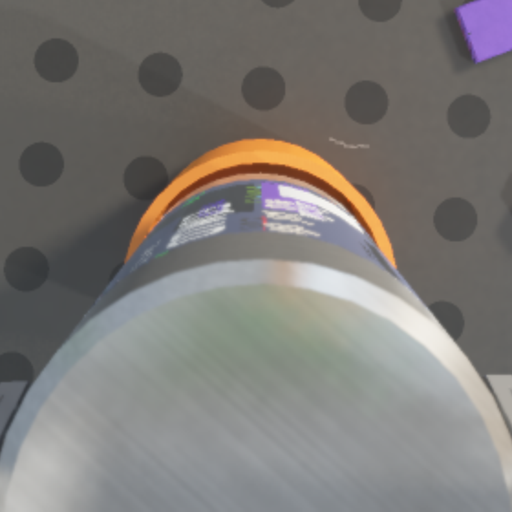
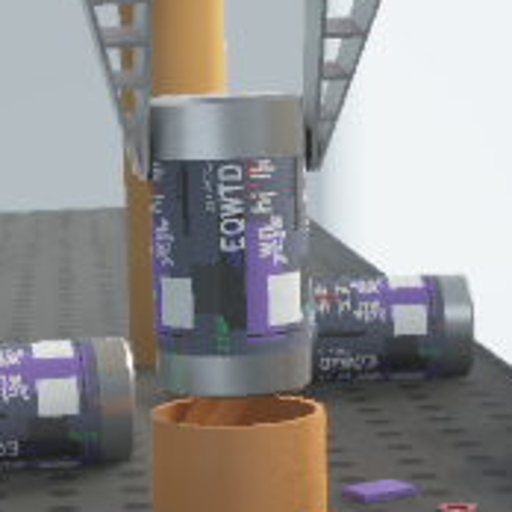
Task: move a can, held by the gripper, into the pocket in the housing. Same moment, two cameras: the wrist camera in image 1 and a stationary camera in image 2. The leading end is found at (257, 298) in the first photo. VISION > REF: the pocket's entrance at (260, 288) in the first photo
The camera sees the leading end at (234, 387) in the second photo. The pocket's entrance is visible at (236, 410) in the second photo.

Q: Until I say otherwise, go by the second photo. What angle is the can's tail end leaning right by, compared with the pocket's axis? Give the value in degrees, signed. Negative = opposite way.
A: 0
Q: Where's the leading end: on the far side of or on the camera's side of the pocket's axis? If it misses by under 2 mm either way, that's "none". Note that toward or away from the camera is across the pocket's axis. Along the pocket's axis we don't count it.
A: none
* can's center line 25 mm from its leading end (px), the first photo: (257, 330)
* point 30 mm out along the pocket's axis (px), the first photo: (261, 324)
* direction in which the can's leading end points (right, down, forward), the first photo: [-0.02, 0.03, 1.00]
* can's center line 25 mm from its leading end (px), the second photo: (231, 316)
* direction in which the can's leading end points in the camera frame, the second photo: [0.04, 0.99, 0.16]
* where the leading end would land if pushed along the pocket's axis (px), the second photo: (234, 410)
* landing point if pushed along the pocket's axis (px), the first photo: (257, 289)
